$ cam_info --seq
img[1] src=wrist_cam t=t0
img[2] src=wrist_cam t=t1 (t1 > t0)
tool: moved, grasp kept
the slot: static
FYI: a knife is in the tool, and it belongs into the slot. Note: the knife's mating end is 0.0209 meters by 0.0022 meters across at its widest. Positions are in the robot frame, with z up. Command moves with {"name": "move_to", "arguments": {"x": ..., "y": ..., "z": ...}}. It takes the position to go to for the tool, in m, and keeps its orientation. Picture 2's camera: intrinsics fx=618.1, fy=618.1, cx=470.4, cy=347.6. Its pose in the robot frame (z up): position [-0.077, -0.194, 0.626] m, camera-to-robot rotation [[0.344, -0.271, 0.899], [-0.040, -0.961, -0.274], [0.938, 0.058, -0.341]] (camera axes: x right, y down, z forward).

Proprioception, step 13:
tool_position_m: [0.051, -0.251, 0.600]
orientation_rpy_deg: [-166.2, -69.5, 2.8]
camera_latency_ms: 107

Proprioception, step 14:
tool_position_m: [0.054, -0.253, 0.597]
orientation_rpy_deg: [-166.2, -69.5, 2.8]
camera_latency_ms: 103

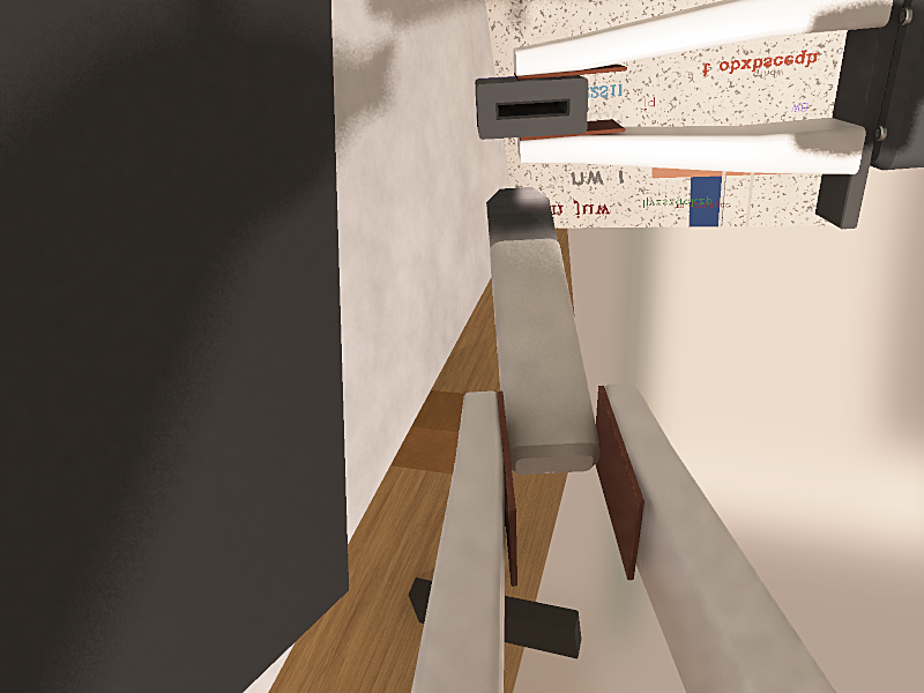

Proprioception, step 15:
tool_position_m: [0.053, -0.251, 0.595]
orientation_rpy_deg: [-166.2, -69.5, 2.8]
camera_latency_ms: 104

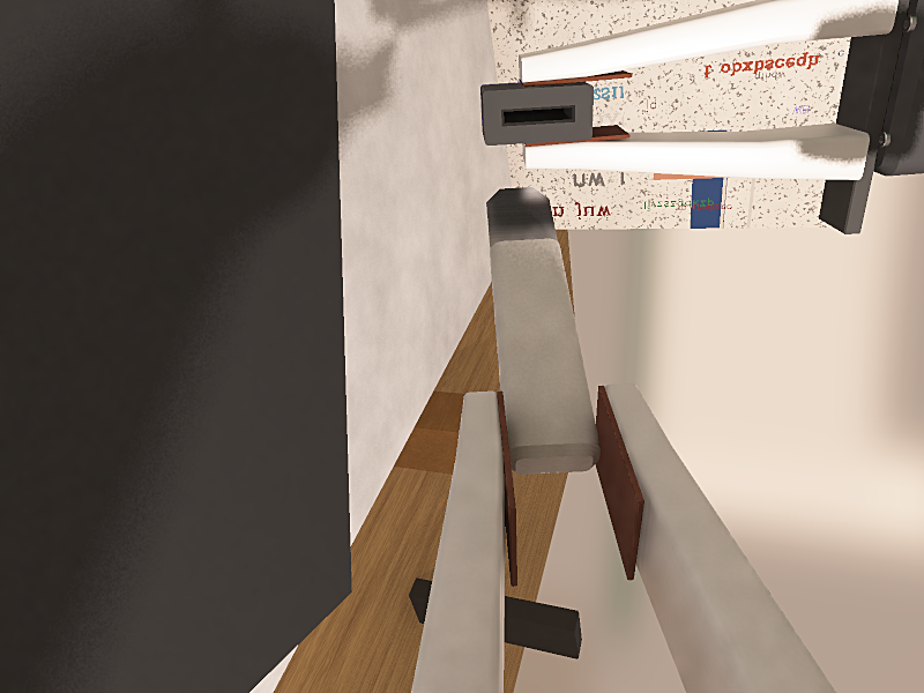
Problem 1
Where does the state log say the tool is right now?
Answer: [0.053, -0.251, 0.595]

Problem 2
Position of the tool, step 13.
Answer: [0.051, -0.251, 0.600]
